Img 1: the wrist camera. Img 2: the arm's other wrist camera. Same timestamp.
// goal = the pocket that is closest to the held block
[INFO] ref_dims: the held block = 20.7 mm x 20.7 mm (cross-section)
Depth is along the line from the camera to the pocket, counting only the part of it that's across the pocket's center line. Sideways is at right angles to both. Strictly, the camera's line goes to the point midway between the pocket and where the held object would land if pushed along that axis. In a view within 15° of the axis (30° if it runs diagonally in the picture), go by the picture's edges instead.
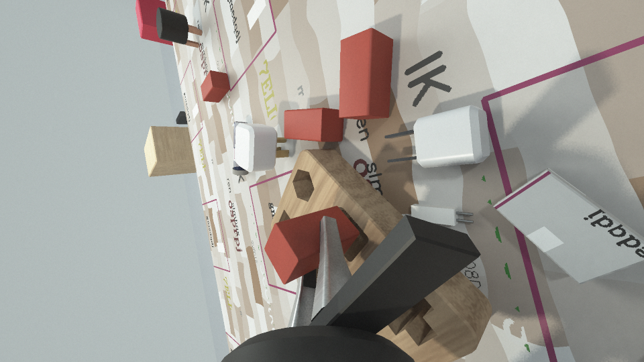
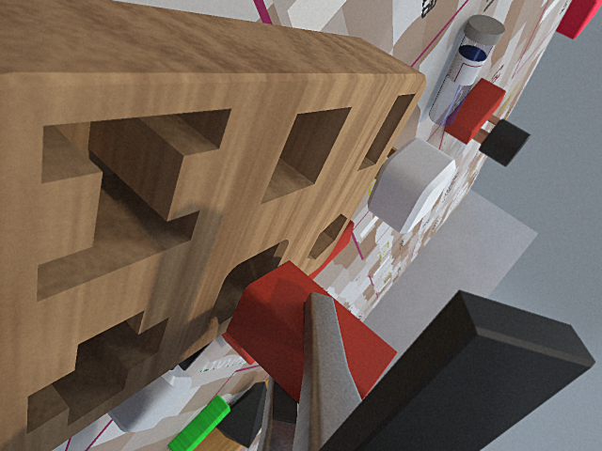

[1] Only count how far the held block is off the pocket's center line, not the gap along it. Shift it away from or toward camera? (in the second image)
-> Toward
